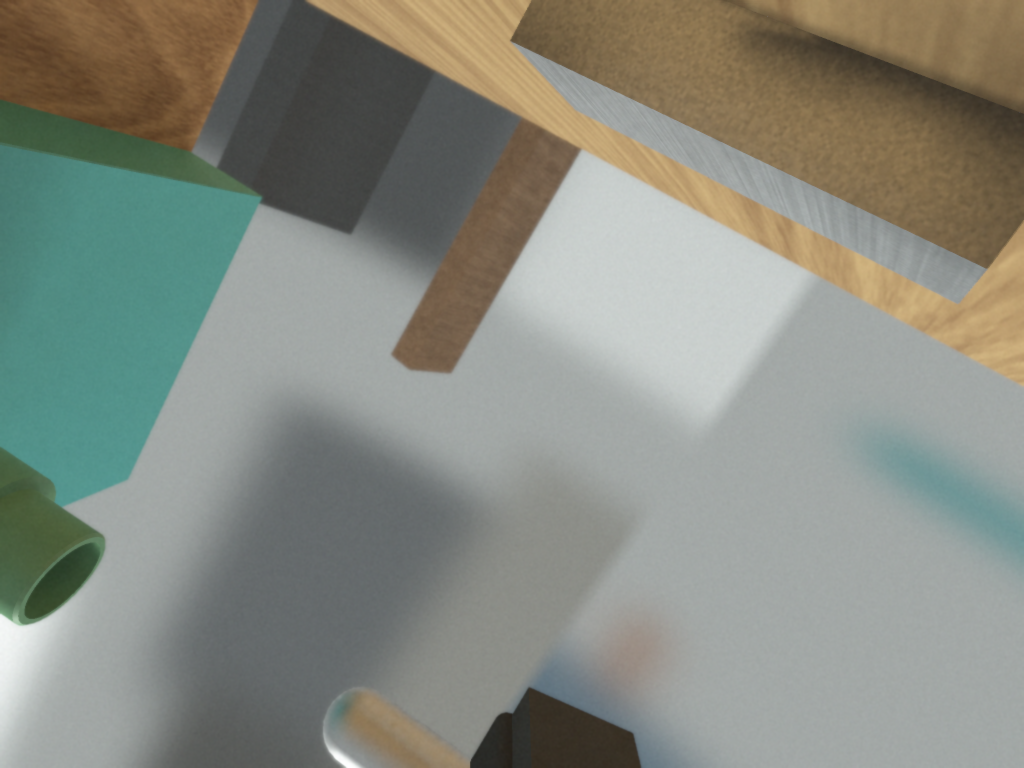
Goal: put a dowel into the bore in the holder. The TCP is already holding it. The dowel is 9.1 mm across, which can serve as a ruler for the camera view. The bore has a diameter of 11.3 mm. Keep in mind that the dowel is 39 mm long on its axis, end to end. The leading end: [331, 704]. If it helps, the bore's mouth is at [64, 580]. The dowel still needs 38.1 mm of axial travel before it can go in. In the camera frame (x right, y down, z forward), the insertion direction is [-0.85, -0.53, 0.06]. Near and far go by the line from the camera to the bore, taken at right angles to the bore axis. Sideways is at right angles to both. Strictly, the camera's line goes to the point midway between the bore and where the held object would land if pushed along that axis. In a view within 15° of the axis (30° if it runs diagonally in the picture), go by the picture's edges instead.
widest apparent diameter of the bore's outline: 102 px
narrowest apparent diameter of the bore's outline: 33 px
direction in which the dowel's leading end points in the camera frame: [-0.85, -0.50, 0.20]
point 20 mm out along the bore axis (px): [190, 665]
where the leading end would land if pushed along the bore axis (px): [94, 546]

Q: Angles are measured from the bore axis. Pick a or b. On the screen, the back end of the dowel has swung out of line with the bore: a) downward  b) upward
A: a

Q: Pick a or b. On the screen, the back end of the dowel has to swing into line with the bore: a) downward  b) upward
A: b

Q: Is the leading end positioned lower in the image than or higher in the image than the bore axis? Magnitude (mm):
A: 5.2 mm higher

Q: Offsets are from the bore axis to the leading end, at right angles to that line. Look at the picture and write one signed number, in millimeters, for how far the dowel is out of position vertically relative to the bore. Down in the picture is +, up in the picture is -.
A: -5.2 mm

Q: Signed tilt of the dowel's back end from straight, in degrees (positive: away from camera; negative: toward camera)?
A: -7.8°
